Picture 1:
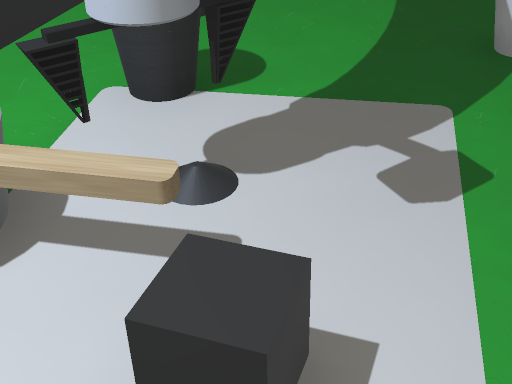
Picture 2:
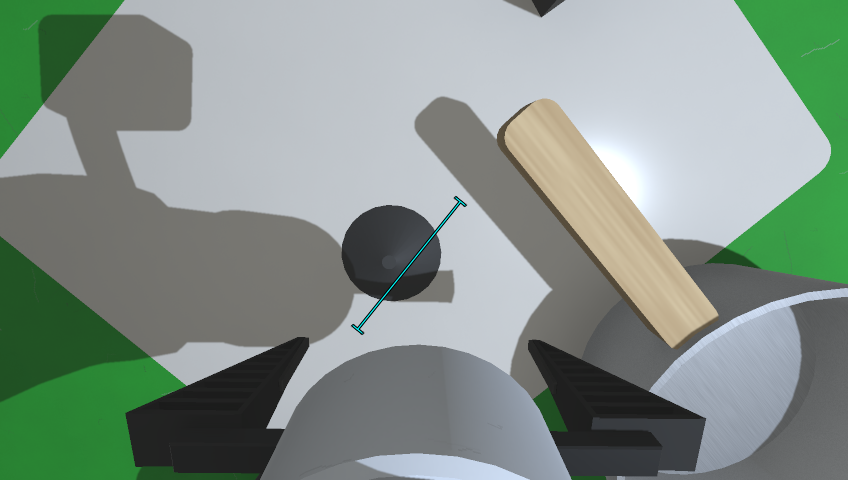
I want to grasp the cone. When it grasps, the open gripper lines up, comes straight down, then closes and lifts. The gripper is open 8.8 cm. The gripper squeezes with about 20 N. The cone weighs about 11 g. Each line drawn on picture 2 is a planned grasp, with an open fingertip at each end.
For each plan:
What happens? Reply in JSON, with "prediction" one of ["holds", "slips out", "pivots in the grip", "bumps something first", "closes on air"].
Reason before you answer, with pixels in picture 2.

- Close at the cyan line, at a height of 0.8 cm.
Open fingertips: (357, 329) and (460, 201)
Way in: a finger hits the pan at (532, 177).
Answer: {"prediction": "bumps something first"}
